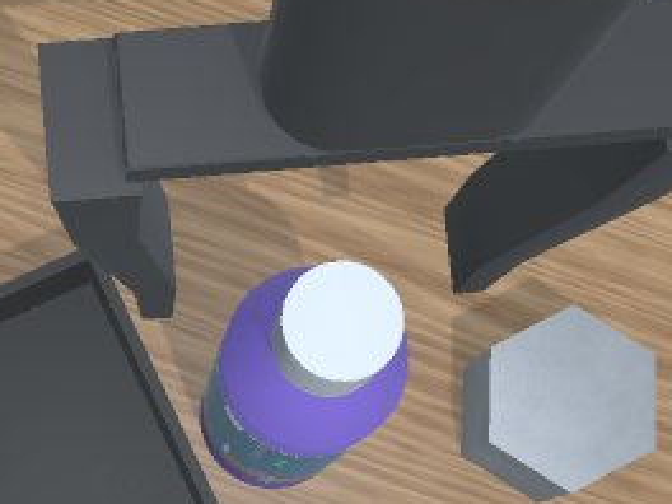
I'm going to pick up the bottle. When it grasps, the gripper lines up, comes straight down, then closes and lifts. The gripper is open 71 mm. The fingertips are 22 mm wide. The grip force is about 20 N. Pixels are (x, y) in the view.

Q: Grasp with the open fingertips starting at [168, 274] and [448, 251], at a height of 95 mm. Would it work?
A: No.
